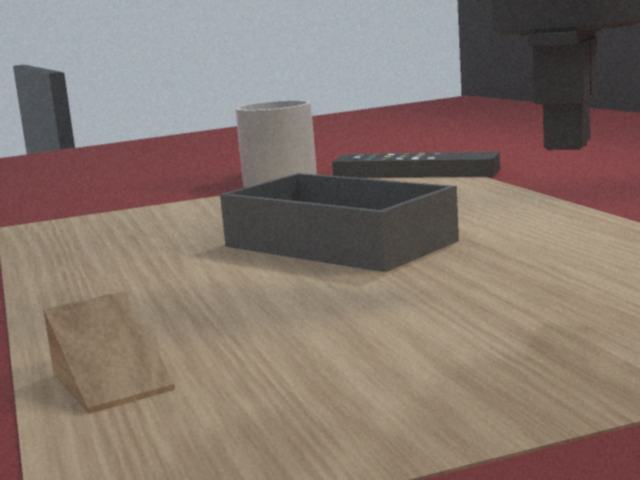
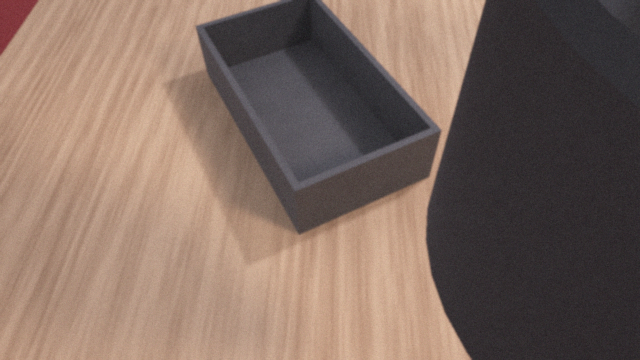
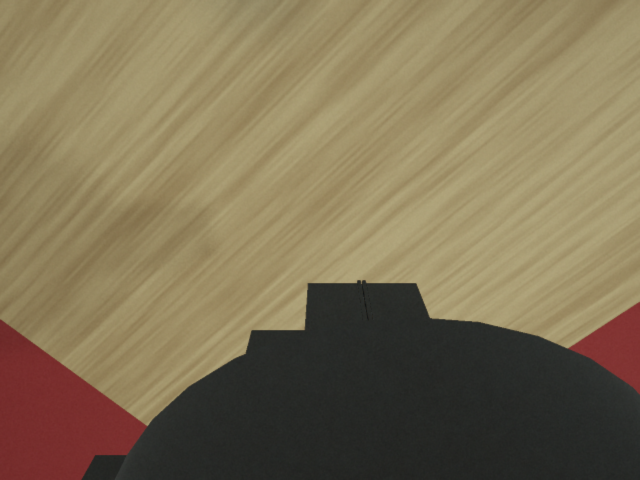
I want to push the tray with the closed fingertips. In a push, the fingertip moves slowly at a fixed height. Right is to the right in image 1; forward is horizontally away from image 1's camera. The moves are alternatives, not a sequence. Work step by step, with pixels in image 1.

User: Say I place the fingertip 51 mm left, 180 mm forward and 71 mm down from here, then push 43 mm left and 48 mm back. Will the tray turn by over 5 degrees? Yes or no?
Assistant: Center of mass: [337, 225]
Path: [443, 208] to [392, 227]
Looking along the push, its line passes 38 mm left of the center of mass.
Pushing on the left turns it clockwise.
Answer: Yes

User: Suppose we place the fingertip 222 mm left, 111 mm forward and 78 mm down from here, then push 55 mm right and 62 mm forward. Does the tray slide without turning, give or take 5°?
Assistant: Center of mass: [337, 225]
Path: [212, 257] to [292, 230]
Looking along the push, its line passes 44 mm left of the center of mass.
Pushing on the left turns it clockwise.
Answer: No
